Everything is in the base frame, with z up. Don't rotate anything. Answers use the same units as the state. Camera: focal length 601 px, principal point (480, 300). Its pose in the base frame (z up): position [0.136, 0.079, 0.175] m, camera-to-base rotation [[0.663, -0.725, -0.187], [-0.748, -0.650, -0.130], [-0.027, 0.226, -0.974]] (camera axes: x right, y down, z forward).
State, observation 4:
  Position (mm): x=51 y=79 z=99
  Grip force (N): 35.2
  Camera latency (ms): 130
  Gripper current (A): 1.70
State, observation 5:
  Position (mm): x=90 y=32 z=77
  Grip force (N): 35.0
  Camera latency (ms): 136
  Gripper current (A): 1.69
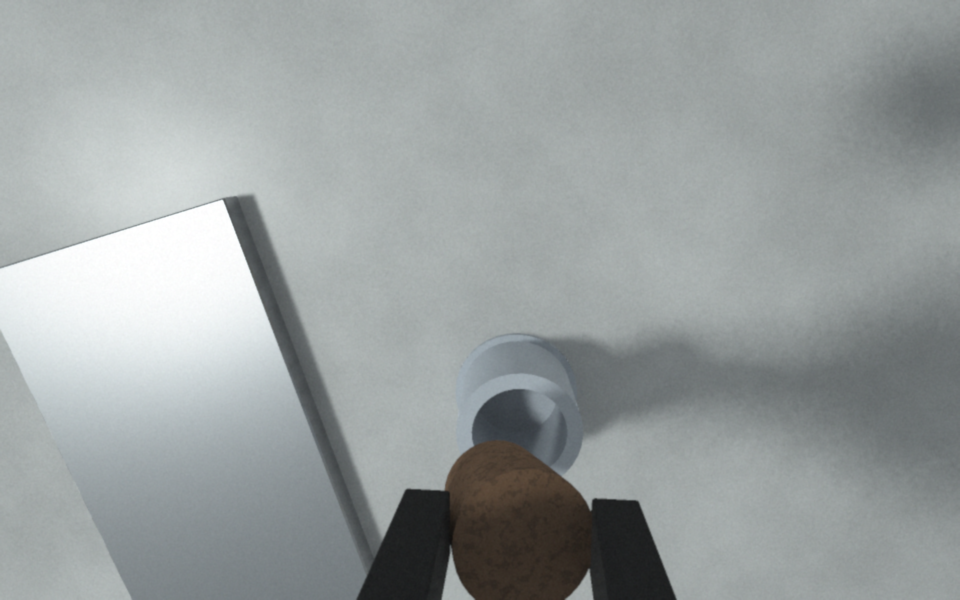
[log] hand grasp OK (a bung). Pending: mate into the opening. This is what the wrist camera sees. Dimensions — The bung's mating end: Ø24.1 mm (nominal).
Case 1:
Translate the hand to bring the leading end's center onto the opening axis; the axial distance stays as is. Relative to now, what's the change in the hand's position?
x=5 y=-4 z=0
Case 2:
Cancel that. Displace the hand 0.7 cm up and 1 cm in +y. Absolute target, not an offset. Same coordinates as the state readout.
x=90 y=42 z=84
